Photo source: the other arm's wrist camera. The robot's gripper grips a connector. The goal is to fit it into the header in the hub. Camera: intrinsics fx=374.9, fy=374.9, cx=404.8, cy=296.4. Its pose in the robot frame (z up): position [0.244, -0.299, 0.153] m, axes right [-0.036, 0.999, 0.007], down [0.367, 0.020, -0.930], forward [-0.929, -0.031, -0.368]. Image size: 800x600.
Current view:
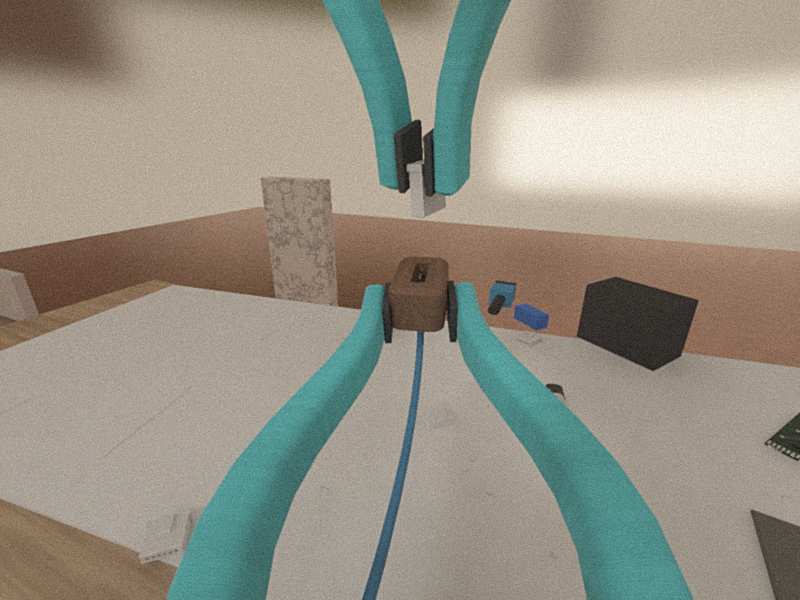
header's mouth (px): (420, 272)
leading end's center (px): (429, 212)
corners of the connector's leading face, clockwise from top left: (411, 217), (434, 207), (445, 207), (424, 218)
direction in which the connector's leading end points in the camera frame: [0.06, 0.90, 0.43]
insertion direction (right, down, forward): [0.04, 0.86, 0.50]
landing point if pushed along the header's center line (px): (429, 268)
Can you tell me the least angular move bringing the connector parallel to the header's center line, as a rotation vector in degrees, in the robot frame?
[-2, 5, 0]
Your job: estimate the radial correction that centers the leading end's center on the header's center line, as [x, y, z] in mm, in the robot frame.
[2.4, -3.4, -0.5]
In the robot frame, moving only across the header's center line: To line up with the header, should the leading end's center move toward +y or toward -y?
-y
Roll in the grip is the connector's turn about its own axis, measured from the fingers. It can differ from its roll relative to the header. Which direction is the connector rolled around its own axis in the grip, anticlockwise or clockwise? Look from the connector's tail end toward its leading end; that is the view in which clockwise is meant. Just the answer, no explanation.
clockwise
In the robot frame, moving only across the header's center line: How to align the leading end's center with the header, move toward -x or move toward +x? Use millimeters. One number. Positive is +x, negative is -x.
2
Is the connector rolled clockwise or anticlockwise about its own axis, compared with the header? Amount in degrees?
23 degrees clockwise
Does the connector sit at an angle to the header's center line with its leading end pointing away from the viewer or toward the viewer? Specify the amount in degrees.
5 degrees toward
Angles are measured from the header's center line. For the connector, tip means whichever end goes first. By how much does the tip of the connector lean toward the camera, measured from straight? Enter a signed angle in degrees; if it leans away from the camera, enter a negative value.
5°
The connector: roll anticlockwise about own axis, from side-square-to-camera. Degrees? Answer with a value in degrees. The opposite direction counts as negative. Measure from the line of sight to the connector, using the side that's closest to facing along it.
-30
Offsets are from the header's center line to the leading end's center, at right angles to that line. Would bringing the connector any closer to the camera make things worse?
No
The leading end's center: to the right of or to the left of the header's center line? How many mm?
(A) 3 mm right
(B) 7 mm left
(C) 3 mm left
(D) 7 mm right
A
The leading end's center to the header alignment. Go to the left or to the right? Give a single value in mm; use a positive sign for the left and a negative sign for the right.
3
